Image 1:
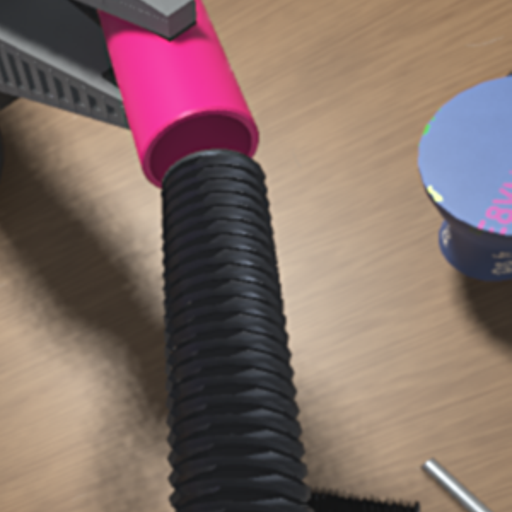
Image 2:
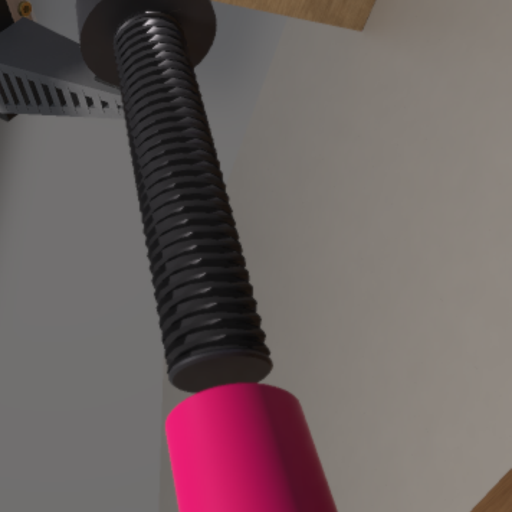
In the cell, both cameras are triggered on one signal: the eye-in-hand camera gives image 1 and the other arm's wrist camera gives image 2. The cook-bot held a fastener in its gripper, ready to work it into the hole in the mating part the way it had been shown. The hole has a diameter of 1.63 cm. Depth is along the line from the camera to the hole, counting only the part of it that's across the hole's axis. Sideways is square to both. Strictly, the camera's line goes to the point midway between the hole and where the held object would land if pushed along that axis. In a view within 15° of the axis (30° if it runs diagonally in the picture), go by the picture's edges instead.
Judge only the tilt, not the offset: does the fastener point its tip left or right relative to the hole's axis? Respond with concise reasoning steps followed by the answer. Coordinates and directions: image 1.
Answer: Tip at x=211, y=183
30 mm back along its center line: x=225, y=348
If it were straight, that would be at x=268, y=344
The difference has a component of 41.8 px left
At about 7.96 px/mm, that's 41.8 / 7.96 = 5.3 mm
Its tail end leans asin(5.3 / 30) = 10° that way, so its tip points right
Answer: Right
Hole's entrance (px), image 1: x=199, y=154
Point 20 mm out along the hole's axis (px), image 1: x=233, y=248
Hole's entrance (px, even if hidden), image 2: x=231, y=417
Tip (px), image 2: x=221, y=376
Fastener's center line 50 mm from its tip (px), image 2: x=167, y=129
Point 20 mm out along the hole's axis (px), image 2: x=202, y=303
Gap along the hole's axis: 6.7 mm
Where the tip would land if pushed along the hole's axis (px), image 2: x=231, y=418
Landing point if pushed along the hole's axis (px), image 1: x=201, y=153

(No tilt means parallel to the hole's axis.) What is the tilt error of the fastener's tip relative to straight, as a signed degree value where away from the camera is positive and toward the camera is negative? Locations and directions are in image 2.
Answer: +10°
